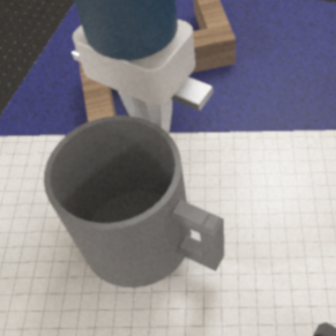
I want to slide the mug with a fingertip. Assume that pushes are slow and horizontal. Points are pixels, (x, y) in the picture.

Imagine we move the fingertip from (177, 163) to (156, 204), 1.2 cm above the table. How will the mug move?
It slides along with almost no turn.
